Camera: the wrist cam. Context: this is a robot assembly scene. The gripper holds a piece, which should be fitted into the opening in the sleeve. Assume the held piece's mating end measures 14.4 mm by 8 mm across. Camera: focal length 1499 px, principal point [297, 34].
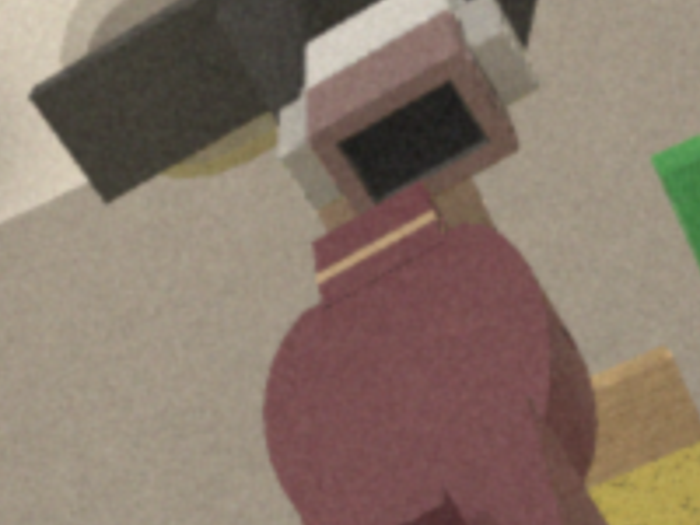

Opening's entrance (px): [412, 143]
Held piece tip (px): [383, 236]
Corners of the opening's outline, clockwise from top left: [340, 145], [449, 83], [485, 141], [377, 201]
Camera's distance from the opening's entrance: 18.0 cm
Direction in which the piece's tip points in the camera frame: [-0.05, -0.28, 0.96]
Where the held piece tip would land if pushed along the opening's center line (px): [379, 196]
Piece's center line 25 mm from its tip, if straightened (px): [394, 350]
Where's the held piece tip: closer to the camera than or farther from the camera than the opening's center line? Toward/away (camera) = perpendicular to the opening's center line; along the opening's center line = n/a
Farther
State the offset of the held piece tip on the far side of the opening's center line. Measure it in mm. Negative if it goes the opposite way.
6
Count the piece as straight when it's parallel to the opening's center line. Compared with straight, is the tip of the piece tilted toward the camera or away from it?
The tip is tilted 1.6° away from the camera.
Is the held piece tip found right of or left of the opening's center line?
Left
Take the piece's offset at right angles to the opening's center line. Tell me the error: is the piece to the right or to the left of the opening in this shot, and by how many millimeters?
To the left, 5 millimeters
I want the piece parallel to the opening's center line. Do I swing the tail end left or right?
Left
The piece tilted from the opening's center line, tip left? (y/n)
Yes
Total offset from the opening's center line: 8 mm
